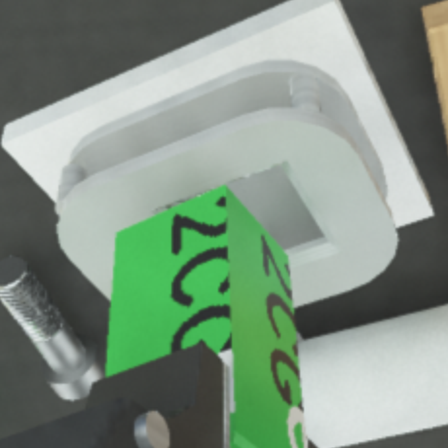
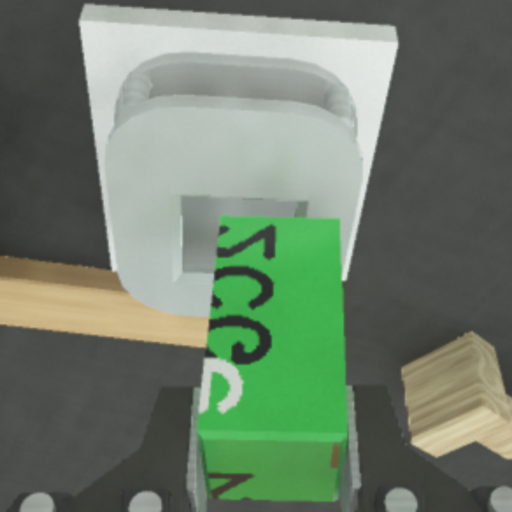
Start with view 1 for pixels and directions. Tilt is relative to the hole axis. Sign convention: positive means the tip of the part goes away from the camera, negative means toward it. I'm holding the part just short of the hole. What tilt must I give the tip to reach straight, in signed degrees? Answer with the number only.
2

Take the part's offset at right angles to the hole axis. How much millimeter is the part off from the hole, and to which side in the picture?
9 mm to the left

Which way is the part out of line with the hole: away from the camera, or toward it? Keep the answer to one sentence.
It is out of line toward the camera.

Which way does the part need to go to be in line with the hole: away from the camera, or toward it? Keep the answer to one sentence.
It needs to go away from the camera.

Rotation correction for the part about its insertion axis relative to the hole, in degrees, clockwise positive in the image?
+4
